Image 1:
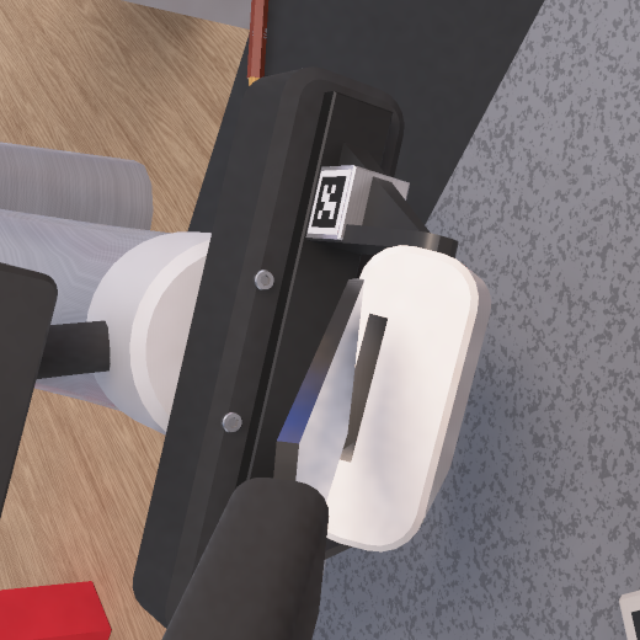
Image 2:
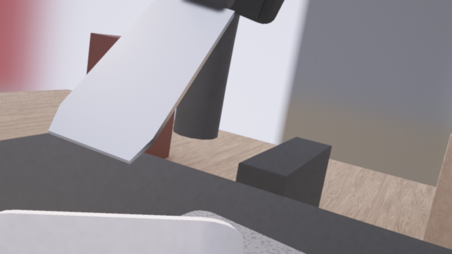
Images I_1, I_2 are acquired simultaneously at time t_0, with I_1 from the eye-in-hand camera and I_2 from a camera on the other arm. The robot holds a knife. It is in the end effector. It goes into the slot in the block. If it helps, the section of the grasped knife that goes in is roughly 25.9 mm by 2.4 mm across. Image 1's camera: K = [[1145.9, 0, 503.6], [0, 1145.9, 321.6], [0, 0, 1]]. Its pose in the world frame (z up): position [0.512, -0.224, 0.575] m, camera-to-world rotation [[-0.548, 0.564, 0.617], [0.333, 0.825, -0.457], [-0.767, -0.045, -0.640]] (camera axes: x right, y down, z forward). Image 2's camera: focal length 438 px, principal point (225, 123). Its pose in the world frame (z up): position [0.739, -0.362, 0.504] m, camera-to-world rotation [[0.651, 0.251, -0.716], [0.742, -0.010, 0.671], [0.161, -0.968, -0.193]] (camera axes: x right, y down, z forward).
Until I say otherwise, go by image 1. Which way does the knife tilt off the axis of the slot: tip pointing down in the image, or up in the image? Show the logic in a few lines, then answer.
Tip at (354, 341)
50 mm back along its center line: (305, 476)
If it were straight, that would be at (291, 350)
The difference has a component of 126.8 px down in the image
At about 8.15 px/mm, that's 126.8 / 8.15 = 15.6 mm
Its rear end leans asin(15.6 / 50) = 18° that way, so its tip points up in the image
=> up

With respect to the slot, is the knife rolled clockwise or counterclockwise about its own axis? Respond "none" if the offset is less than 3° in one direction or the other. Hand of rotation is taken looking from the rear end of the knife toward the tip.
counterclockwise

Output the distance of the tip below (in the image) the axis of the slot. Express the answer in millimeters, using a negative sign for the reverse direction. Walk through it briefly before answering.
Tip at (354, 341), slot at (360, 387)
Gap along the axis ≈ 18.6 mm
Pushed straight in, it lands at (369, 339)
Its miss has a component of 48.6 px up in the image
Scale that way ≈ 5.51 px/mm
Offset = 48.6 / 5.51 = 8.8 mm
=> -8.8

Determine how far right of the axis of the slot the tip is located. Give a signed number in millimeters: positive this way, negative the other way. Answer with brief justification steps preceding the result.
Tip at (354, 341), slot at (360, 387)
Gap along the axis ≈ 18.6 mm
Pushed straight in, it lands at (369, 339)
Its miss has a component of 9.7 px right
Scale that way ≈ 5.5 px/mm
Offset = 9.7 / 5.5 = 1.8 mm
=> +1.8
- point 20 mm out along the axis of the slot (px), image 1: (342, 395)
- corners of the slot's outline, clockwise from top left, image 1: (369, 313), (388, 318), (351, 462), (332, 457)
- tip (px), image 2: (88, 147)
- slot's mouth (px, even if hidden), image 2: (109, 221)
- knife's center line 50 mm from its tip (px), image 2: (176, 32)
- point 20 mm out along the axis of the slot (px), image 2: (127, 144)
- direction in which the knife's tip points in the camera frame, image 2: [-0.34, 0.68, -0.65]
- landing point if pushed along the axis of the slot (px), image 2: (67, 219)
